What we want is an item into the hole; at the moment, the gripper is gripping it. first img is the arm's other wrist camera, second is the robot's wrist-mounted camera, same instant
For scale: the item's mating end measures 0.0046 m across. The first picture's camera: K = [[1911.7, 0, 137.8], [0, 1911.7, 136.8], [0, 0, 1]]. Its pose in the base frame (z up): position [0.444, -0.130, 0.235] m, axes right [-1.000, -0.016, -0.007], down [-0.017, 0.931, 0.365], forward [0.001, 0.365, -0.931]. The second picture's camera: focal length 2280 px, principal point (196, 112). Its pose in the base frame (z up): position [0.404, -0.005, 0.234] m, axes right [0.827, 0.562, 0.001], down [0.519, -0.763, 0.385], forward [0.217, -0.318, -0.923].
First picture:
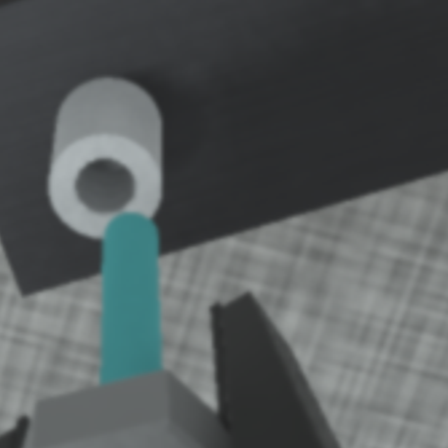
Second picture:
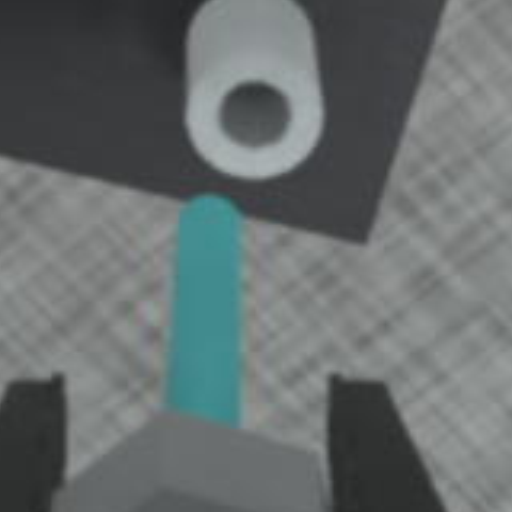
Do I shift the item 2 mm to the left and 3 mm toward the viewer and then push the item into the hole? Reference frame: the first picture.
Not yet. That move goes the wrong way. Move the item 2 mm to the left and 3 mm away from the viewer. Then push it straight in.
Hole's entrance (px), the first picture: (105, 186)
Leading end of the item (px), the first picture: (130, 236)
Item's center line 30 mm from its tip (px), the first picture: (131, 406)
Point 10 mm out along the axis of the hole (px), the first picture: (102, 230)
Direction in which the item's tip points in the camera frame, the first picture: [-0.01, -0.35, 0.94]
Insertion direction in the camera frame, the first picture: [0.01, -0.36, 0.93]
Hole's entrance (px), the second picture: (254, 115)
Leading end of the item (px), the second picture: (208, 225)
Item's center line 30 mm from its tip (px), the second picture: (201, 444)
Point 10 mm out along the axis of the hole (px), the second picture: (258, 167)
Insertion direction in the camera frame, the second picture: [0.00, -0.38, 0.92]
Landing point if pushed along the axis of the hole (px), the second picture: (207, 127)
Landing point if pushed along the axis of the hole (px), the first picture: (132, 158)
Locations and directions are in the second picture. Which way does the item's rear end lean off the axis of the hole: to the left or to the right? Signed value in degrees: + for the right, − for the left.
-1
